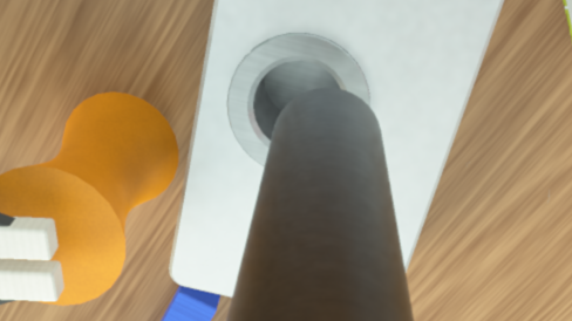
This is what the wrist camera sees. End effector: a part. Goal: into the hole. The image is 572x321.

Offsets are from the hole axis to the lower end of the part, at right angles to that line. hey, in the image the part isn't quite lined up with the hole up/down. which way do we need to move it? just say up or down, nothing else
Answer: down

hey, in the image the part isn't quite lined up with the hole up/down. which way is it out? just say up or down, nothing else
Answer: up

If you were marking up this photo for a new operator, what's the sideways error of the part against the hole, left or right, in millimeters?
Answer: Right, 8.4 mm
